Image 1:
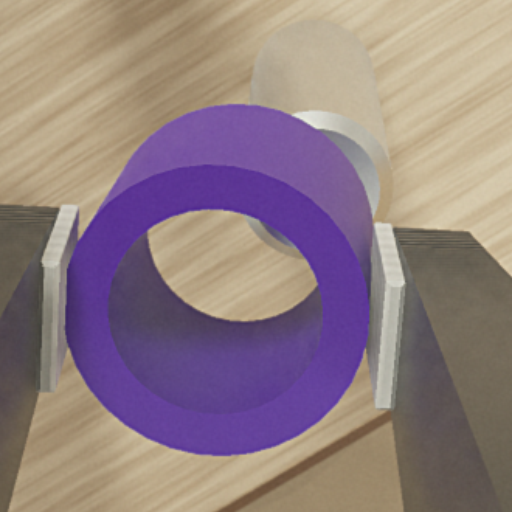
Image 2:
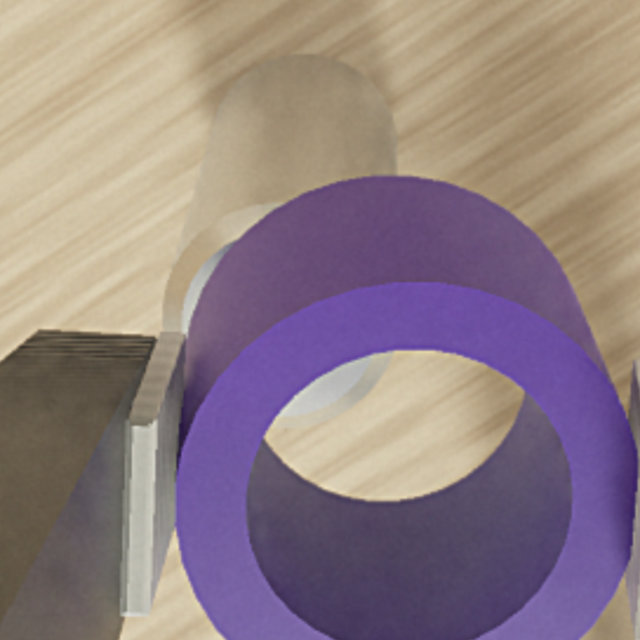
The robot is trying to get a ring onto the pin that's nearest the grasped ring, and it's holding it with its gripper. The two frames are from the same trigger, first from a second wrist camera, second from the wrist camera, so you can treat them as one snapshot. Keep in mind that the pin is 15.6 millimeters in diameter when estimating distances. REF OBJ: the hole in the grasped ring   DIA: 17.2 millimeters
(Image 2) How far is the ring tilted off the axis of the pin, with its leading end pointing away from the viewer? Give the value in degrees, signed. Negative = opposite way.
0
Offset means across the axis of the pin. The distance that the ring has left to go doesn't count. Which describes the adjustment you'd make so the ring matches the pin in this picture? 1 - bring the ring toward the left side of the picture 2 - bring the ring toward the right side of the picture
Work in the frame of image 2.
1
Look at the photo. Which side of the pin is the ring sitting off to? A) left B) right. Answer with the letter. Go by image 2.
B
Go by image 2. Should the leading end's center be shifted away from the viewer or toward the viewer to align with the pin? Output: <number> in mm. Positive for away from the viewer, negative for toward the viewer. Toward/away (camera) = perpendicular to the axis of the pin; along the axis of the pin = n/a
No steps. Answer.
1.2
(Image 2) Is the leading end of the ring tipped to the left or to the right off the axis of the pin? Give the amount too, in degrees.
Left, 3°
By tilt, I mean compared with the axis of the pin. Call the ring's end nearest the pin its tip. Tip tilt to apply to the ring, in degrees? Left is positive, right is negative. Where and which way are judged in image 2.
-3°
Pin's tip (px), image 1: (315,190)
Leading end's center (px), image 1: (240,232)
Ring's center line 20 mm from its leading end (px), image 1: (216,309)
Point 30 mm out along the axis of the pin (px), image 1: (317,300)
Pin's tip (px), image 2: (280,323)
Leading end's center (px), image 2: (387,368)
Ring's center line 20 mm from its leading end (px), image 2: (409,497)
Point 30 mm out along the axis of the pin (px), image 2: (257,500)
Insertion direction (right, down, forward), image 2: [-0.06, -0.25, 0.97]
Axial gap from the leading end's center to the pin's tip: 11.0 mm
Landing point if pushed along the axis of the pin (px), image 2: (387,312)
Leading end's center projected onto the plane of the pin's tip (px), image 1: (245,197)
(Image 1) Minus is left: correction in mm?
6.9 mm
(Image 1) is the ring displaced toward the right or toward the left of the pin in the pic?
toward the left
